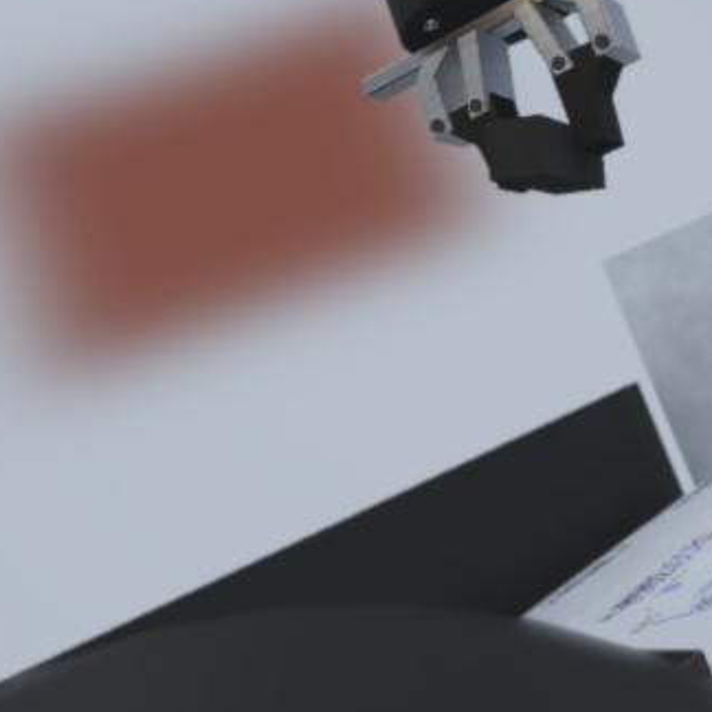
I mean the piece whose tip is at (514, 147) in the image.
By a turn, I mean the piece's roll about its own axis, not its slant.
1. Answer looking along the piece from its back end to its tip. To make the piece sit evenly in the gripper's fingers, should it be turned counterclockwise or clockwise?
Clockwise
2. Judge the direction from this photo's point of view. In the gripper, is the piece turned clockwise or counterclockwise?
Clockwise
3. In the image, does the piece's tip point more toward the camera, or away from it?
Toward
